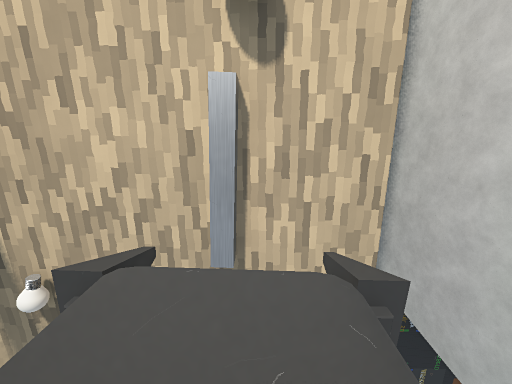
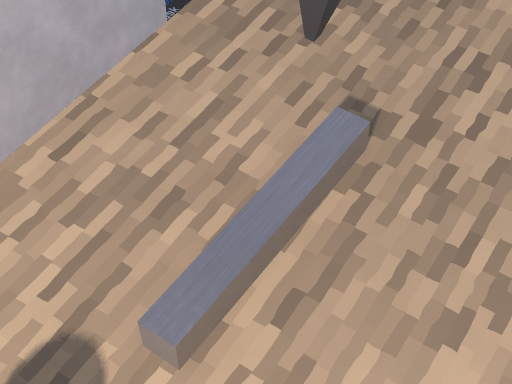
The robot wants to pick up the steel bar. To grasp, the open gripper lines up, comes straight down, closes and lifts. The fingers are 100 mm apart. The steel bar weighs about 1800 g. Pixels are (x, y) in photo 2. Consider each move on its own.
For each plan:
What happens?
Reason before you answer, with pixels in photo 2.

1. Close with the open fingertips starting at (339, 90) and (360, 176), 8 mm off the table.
Way in: clear.
The fingers overlap it by 23 mm from their tips.
They meet a corner or a slope.
That's too steep for friction to hold.
Answer: It slips out as the fingers close.

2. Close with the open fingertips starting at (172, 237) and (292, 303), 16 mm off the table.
Way in: clear.
The fingers overlap it by 15 mm from their tips.
Width at the pads: 30 mm
Once gripped, the pads press on it head-on.
Weight: about 1800 g
Center of mass: (266, 224), 48 mm horizontally from the middle of where it's gripped
That's more twist than the pads can resist.
Answer: It swings in the fingers, since they grip too far from its center of mass.
